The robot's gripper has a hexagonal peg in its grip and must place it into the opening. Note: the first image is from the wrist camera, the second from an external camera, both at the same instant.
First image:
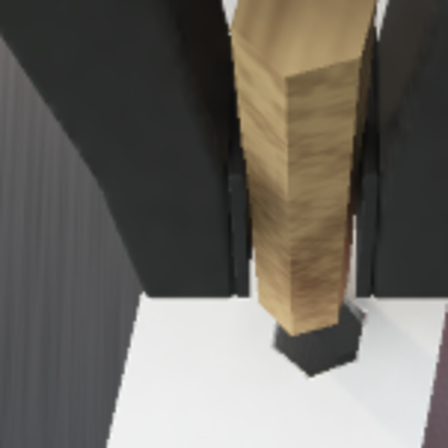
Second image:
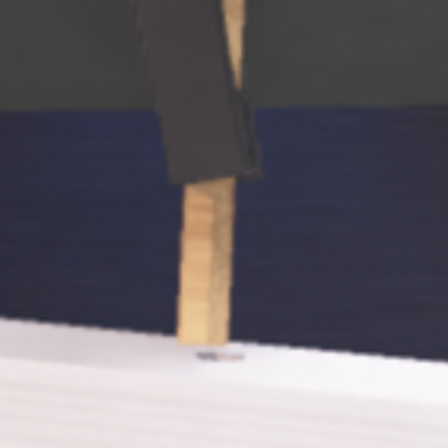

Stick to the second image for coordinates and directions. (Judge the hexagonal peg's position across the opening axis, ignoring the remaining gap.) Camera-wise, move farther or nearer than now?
Farther
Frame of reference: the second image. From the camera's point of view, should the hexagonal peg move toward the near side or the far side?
Toward the far side.
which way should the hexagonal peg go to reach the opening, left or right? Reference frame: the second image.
right
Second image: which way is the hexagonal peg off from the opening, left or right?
left
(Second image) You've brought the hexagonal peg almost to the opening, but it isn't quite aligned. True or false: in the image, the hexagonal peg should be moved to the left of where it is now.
False
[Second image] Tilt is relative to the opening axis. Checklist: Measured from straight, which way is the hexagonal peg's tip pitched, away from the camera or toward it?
The tip is pitched 11° toward the camera.
